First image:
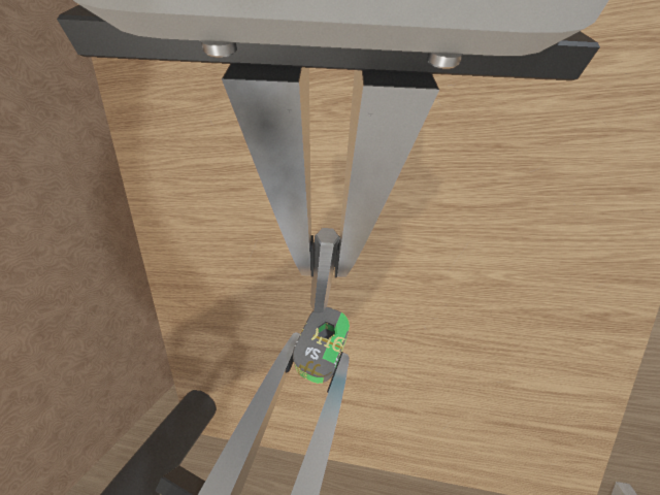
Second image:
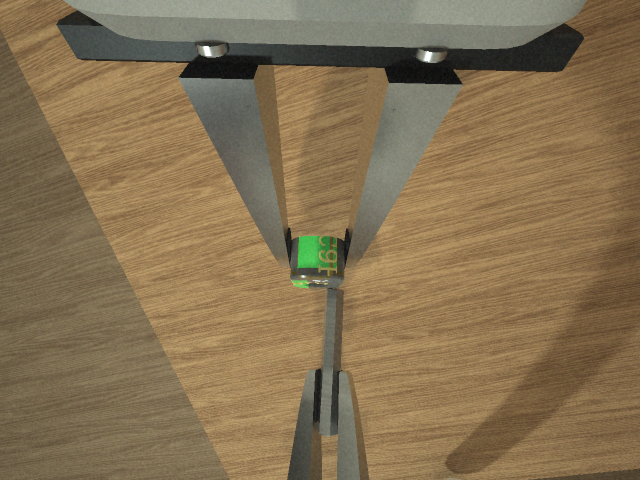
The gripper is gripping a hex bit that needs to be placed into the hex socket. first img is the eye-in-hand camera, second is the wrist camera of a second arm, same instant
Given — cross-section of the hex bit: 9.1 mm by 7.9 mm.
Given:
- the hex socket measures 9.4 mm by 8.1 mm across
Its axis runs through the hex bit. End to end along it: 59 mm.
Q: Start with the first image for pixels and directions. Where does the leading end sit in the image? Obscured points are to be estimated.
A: x=318, y=305
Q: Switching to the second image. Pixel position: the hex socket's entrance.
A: x=316, y=285
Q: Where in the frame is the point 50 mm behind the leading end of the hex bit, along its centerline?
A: x=328, y=406
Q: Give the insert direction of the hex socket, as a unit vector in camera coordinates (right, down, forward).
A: [0.02, -0.96, 0.30]
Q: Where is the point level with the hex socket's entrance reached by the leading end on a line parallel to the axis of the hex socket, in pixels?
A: x=334, y=288
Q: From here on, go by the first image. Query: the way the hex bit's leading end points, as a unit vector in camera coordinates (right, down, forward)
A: [-0.09, 0.59, 0.80]
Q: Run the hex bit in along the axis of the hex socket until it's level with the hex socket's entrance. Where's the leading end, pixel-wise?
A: x=318, y=305
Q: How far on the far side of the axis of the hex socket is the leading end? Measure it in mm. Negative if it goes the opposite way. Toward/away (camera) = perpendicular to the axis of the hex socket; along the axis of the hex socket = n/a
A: 12.7
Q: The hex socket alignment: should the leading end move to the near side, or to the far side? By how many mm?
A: near side, 12.7 mm
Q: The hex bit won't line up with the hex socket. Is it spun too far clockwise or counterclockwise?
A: It's spun 21° too far counterclockwise.
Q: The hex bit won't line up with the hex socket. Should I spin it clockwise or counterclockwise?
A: Spin it 21° clockwise.
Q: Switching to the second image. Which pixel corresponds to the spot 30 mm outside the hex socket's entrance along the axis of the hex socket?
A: x=314, y=358
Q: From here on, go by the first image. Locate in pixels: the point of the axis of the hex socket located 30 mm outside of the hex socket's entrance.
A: x=329, y=302
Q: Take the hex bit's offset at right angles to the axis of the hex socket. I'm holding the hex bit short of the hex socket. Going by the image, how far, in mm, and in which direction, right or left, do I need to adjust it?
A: 4.8 mm, right
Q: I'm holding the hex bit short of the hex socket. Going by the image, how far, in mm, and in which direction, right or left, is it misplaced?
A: 4.8 mm, left
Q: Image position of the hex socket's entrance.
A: x=326, y=329
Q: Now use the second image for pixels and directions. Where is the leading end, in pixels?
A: x=334, y=289
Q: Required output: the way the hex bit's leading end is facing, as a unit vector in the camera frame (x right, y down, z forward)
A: [0.07, -0.95, 0.29]
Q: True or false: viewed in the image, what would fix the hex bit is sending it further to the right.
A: False
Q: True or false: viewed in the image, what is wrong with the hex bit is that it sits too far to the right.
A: True
